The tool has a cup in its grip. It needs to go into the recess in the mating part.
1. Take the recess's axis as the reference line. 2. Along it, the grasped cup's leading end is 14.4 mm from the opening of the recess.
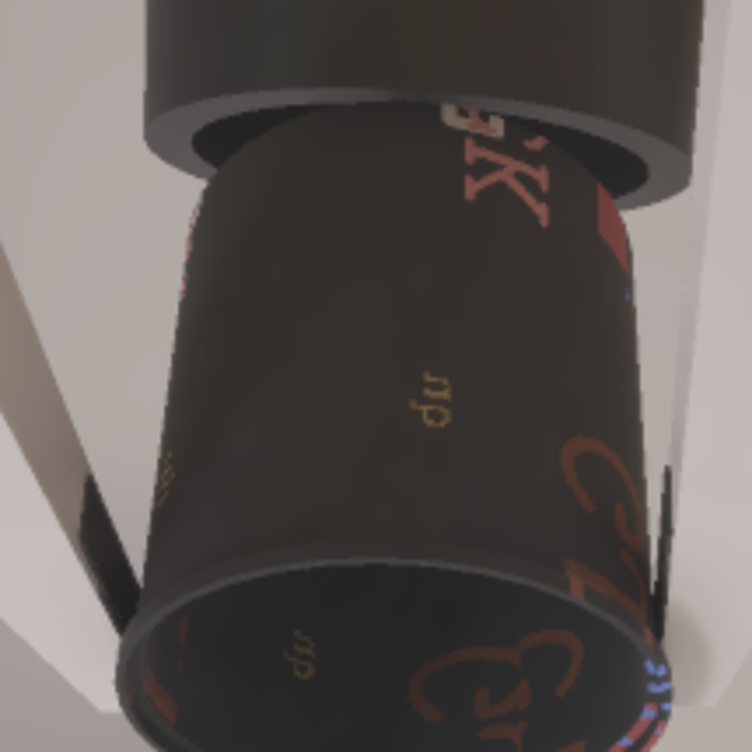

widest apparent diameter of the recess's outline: 459 px
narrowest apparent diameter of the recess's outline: 106 px
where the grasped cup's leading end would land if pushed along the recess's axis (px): (416, 150)
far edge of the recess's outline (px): (419, 211)
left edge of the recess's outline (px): (192, 148)
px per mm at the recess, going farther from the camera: 1.8

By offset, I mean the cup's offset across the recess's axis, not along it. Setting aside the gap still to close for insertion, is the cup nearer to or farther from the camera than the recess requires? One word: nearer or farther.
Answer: nearer

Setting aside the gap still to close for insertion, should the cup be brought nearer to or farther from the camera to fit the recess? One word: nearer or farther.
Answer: farther
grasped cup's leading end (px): (411, 275)

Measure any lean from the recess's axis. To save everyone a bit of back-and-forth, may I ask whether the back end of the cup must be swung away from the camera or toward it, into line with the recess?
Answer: Away

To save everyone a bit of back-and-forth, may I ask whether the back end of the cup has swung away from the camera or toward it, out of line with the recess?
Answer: Toward
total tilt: 32°
